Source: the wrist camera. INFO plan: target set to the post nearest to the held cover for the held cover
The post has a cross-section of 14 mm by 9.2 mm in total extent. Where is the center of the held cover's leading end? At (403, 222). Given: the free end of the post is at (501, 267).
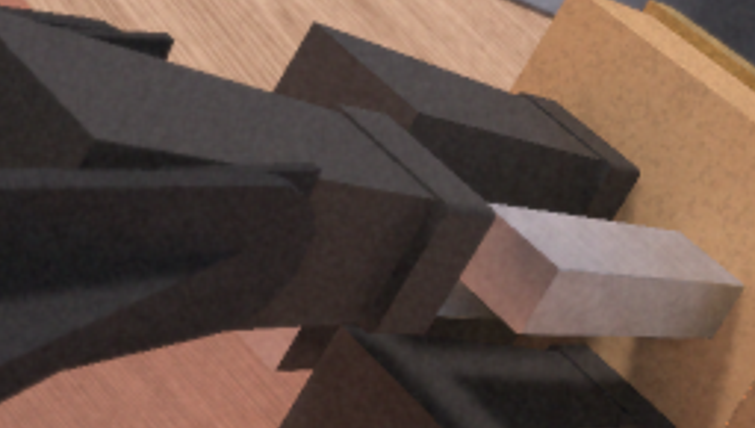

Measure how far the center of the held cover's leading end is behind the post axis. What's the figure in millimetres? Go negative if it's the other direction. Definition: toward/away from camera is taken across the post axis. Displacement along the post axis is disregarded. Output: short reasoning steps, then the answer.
Leading end at (403, 222), post at (501, 267)
Gap along the axis ≈ 11.6 mm
Pushed straight on, it lands at (471, 230)
Its miss has a component of 34.5 px away from the viewer
Scale that way ≈ 6.77 px/mm
Offset = 34.5 / 6.77 = 5.1 mm
Answer: 5.1
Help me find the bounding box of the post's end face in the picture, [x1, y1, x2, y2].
[444, 201, 560, 335]
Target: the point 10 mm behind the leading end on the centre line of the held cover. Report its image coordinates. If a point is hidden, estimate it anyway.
(337, 214)
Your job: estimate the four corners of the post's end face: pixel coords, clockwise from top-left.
(484, 201), (560, 269), (519, 335), (444, 265)
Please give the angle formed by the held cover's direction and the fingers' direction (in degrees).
9
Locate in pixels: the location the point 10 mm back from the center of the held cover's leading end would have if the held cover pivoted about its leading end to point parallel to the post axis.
(337, 214)
